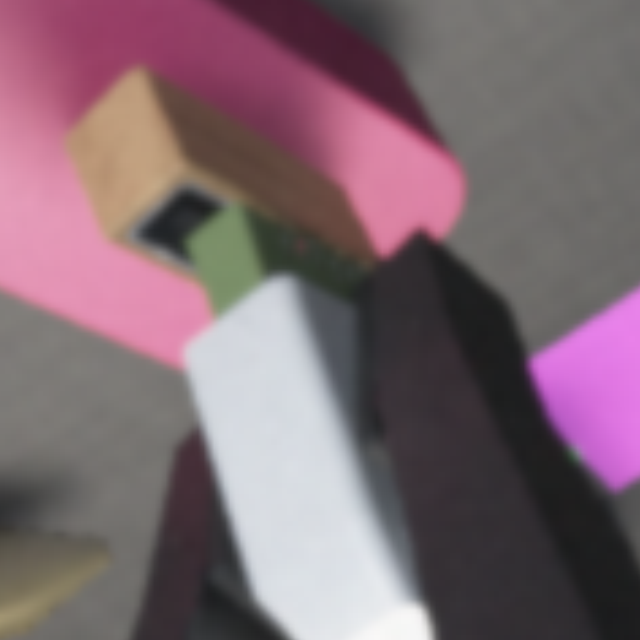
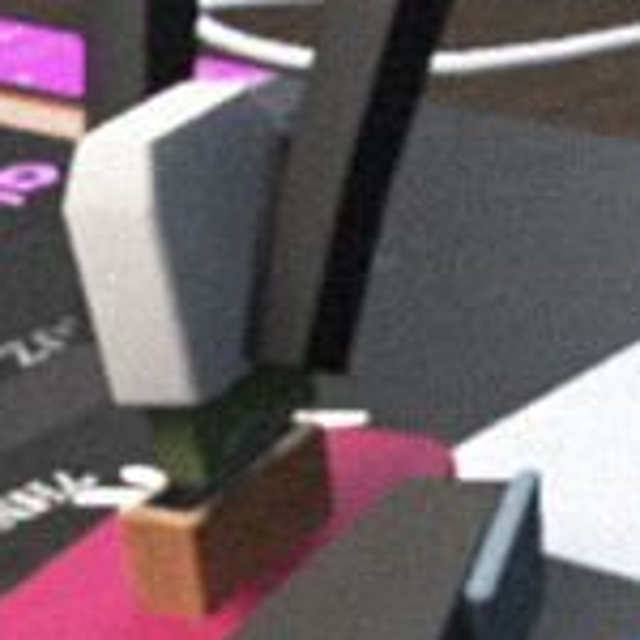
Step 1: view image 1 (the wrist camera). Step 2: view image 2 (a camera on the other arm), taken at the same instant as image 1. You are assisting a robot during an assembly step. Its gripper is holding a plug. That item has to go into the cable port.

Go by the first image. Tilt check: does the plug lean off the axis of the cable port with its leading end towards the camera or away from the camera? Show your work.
Leading end at (308, 268)
20 mm back along its center line: (377, 463)
If it were straight, that would be at (396, 447)
The difference has a component of 6.5 px away from the camera
At about 6.99 px/mm, that's 6.5 / 6.99 = 0.9 mm
Its back end leans asin(0.9 / 20) = 3° that way, so its leading end points towards the camera
So: towards

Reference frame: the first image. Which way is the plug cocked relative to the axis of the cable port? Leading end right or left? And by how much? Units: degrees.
right, 5 degrees

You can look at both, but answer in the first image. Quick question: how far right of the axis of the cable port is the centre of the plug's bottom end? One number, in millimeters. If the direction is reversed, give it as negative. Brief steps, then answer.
Leading end at (308, 268), cable port at (256, 261)
Gap along the axis ≈ 3.9 mm
Pushed straight in, it lands at (292, 236)
Its miss has a component of 43.1 px right
Scale that way ≈ 11.71 px/mm
Offset = 43.1 / 11.71 = 3.7 mm
So: 3.7
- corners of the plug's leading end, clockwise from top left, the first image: (183, 240), (237, 197), (422, 294), (371, 332)
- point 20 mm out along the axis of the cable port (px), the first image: (339, 436)
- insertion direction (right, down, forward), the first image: [-0.35, -0.71, 0.60]
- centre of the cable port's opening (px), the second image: (224, 463)
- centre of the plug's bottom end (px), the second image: (244, 439)
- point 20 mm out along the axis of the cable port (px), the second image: (200, 300)
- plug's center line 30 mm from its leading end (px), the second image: (182, 184)
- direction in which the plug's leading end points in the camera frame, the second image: [0.13, 0.89, 0.44]
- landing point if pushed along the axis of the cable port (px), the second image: (248, 470)
